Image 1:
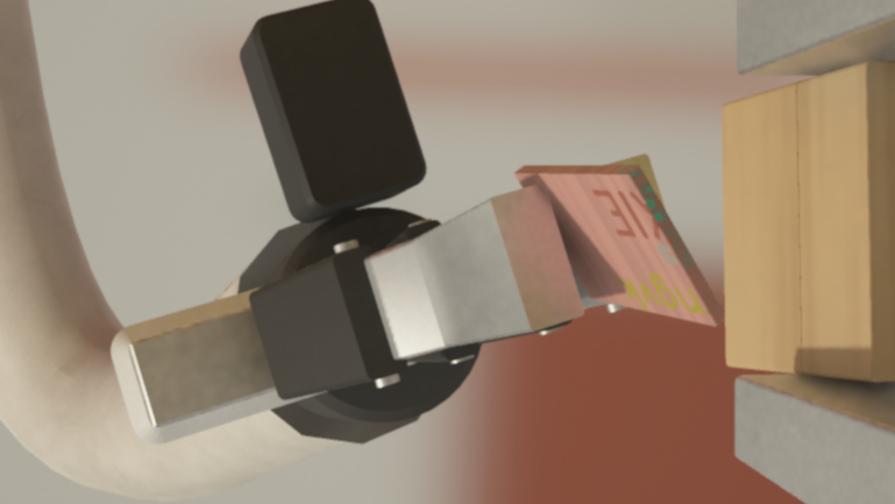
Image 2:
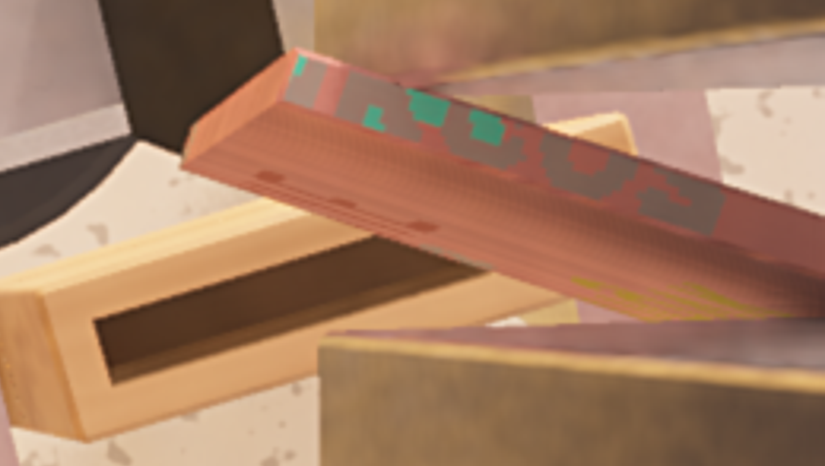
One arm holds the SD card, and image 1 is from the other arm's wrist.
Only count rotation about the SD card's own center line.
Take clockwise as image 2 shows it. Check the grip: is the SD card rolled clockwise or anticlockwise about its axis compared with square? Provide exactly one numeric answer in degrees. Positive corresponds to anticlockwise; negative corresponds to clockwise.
-20

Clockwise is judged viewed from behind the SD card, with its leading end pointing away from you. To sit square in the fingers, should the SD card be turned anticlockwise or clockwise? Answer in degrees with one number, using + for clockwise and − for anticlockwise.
-20

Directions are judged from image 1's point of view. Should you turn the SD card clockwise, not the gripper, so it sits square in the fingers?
yes

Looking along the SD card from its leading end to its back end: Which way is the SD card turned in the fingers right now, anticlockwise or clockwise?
anticlockwise

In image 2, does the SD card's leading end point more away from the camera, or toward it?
away
